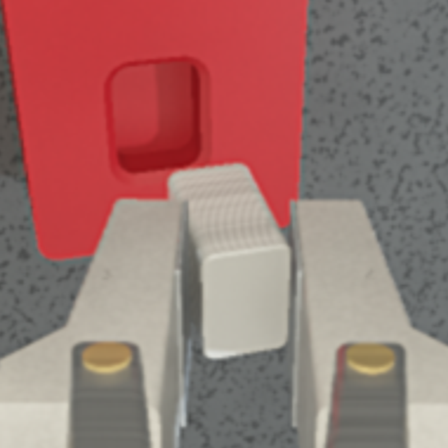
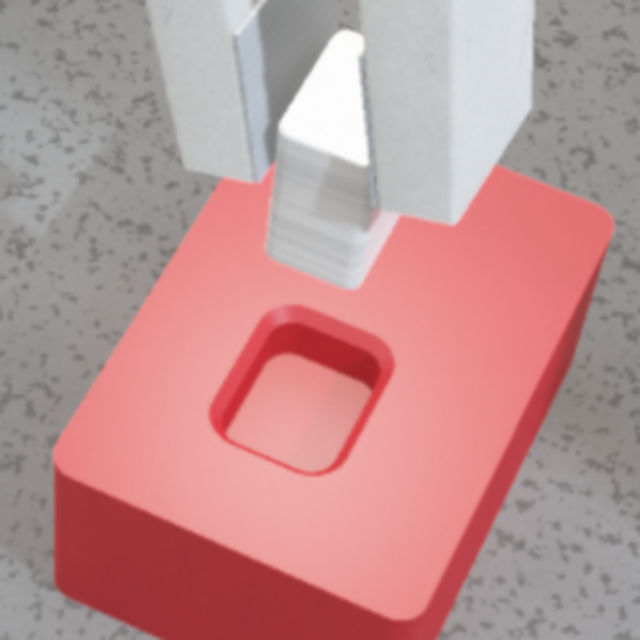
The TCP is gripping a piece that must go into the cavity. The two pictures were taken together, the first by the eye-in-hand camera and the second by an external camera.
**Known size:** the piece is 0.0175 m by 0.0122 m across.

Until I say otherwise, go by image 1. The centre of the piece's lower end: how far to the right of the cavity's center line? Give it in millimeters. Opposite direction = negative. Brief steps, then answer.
Leading end at (208, 217), cavity at (159, 123)
Gap along the axis ≈ 33.6 mm
Pushed straight in, it lands at (164, 117)
Its miss has a component of 6.7 px right
Scale that way ≈ 5.63 px/mm
Offset = 6.7 / 5.63 = 1.2 mm
So: +1.2

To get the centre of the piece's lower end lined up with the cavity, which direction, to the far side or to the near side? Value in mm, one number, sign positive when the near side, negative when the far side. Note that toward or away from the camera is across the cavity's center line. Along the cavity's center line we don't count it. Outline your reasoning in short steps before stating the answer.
Image 1: leading end at (208, 217), cavity at (159, 123)
Image 2: leading end at (337, 223), cavity at (302, 388)
Let g be the gap along the axis, d the offset away from image 1's camera, and s the offset to the right in image 1
s ≈ 1.2 mm
In image 1 it looks 15.6 mm out along the axis: 0.48 g + 0.88 d - 0.01 s = 15.6
In image 2 it looks 19.7 mm out along the axis: 0.57 g - 0.82 d + 0.02 s = 19.7
Solving: g = 33.6 mm, d = -0.6 mm
So: -0.6

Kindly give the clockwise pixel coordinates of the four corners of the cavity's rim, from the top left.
(111, 72), (201, 63), (203, 169), (119, 180)

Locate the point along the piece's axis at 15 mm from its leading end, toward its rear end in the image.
(233, 273)

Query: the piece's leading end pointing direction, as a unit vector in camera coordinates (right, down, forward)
[-0.26, -0.58, 0.77]

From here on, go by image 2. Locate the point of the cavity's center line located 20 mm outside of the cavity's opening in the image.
(316, 295)

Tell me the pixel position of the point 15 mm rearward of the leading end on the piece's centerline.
(350, 140)

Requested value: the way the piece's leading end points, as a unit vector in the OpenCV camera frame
[-0.04, 0.56, 0.83]

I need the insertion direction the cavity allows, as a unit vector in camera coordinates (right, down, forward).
[-0.04, 0.56, 0.83]

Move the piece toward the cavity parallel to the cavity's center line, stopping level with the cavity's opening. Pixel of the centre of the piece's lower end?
(312, 385)
